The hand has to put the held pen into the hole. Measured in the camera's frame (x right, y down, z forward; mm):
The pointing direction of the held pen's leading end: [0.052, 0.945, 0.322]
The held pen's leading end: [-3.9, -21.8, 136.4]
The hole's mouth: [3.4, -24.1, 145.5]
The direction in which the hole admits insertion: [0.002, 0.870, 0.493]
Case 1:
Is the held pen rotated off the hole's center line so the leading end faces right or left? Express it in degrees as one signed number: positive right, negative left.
3
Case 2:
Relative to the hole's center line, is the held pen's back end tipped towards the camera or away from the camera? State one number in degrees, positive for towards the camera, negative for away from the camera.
-11
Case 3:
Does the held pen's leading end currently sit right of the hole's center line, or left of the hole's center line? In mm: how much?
7.3 mm left
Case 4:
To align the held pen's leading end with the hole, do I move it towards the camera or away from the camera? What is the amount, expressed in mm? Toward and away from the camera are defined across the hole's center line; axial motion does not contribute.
9.0 mm away
